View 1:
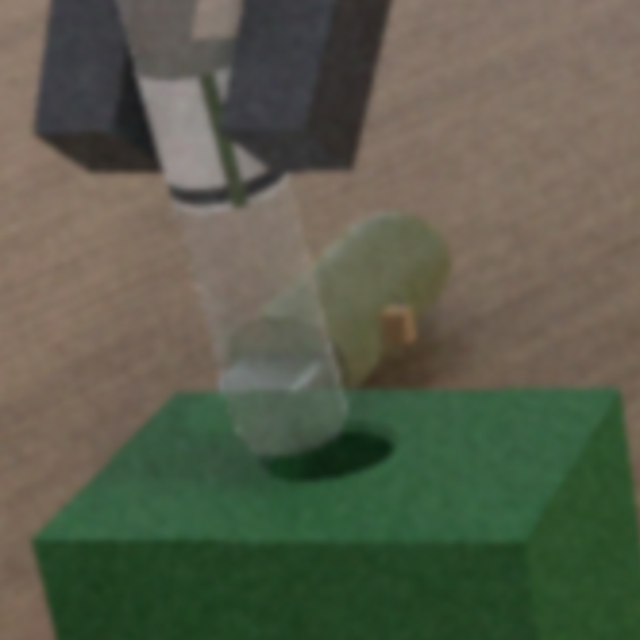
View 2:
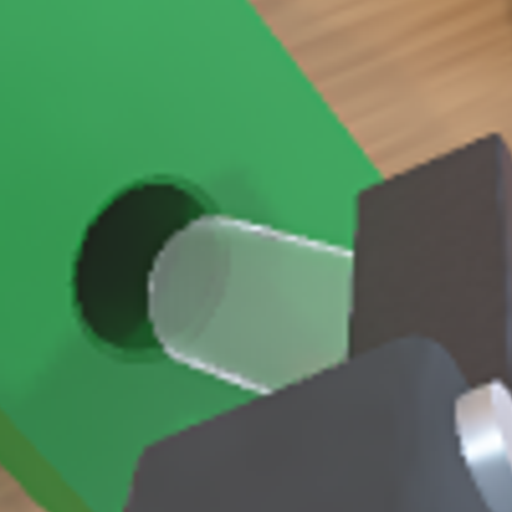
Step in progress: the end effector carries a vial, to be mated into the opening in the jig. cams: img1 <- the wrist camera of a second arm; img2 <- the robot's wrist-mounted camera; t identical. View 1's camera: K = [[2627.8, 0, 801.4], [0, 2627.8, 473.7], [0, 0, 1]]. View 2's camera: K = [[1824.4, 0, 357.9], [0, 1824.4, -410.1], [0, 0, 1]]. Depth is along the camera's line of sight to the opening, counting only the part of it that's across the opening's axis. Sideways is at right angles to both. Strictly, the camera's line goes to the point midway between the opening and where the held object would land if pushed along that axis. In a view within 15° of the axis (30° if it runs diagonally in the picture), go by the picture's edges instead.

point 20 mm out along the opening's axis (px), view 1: [291, 252]
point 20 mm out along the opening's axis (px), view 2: [301, 335]
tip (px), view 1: [294, 430]
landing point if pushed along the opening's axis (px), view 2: [183, 279]
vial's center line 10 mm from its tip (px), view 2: [283, 314]
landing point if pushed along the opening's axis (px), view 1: [299, 456]
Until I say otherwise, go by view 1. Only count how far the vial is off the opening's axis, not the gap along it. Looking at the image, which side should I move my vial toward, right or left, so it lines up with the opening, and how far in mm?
Right, 2.8 mm
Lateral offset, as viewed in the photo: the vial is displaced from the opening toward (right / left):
Left
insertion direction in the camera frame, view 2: [-0.57, 0.08, 0.81]
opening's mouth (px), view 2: [153, 268]
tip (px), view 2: [201, 287]
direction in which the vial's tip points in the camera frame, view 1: [0.14, 0.87, 0.48]
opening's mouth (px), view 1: [329, 450]
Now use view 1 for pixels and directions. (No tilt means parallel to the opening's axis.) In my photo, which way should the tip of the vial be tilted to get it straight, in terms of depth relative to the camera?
Toward the camera
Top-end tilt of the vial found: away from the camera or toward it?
The top end is tilted 3° toward the camera.
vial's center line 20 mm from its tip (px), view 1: [243, 236]
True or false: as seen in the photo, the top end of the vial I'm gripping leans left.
True
